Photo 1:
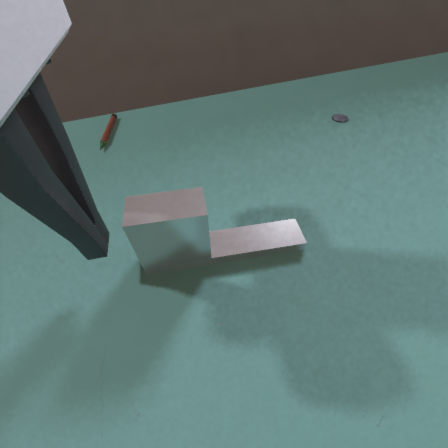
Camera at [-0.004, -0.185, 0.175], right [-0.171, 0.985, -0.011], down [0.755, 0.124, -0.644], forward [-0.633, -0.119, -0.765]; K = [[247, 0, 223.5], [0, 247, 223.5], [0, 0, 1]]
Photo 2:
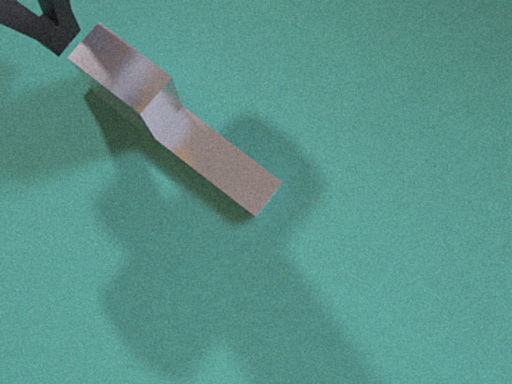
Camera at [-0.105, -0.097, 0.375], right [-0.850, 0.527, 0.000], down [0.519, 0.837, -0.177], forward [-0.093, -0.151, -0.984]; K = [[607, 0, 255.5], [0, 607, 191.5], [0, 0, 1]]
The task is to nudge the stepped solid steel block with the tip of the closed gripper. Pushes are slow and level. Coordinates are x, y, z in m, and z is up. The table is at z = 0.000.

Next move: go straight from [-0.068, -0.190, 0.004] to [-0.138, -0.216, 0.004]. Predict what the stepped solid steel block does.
It slides, and turns counterclockwise by about 45° (seen from above).
